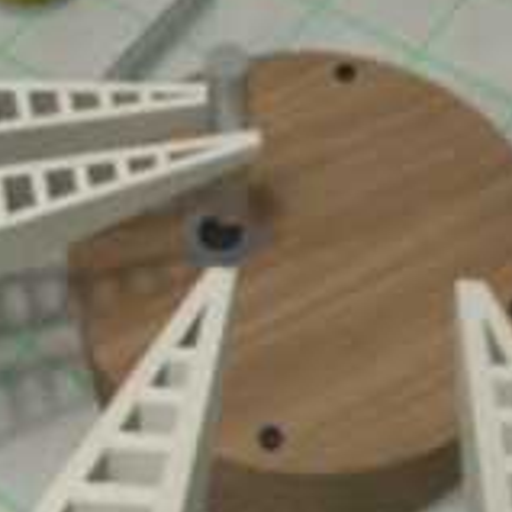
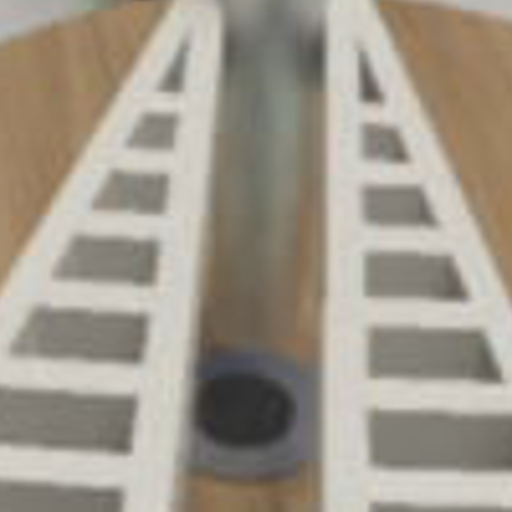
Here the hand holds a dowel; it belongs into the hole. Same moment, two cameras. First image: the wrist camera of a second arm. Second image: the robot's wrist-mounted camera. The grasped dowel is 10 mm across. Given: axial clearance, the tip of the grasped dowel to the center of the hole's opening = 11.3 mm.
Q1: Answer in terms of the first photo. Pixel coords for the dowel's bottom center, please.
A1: (229, 209)
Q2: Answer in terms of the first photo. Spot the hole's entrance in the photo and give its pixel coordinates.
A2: (219, 232)
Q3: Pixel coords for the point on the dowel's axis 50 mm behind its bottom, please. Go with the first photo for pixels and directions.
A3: (227, 93)
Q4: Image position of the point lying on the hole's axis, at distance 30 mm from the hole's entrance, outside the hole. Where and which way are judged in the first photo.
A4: (216, 169)
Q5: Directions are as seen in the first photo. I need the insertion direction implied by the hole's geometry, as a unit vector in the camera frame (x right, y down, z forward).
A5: [-0.01, 0.54, 0.84]
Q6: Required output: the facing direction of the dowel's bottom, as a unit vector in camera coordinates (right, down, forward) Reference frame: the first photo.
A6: [-0.02, 0.53, 0.85]
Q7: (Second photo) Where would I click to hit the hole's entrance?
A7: (242, 410)
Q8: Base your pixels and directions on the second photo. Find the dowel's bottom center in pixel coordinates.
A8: (254, 320)
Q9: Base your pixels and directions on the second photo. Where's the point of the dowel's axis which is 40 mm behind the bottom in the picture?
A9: (275, 18)
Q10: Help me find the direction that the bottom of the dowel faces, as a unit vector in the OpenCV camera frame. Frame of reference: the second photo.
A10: [-0.02, 0.87, 0.50]
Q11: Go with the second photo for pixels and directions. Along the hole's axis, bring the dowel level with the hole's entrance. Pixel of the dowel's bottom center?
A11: (250, 392)
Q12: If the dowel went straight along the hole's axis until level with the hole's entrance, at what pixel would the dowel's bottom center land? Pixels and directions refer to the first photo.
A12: (230, 231)
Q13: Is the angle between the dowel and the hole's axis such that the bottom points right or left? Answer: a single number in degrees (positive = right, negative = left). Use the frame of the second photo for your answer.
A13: -0.7
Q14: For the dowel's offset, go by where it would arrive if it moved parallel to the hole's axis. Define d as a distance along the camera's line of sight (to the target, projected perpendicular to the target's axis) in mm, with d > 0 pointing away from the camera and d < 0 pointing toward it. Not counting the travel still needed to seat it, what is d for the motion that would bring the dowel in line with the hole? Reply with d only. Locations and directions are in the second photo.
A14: -2.9
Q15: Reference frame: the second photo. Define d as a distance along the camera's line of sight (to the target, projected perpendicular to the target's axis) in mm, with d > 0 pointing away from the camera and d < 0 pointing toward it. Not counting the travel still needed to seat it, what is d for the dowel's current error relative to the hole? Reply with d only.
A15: 2.9
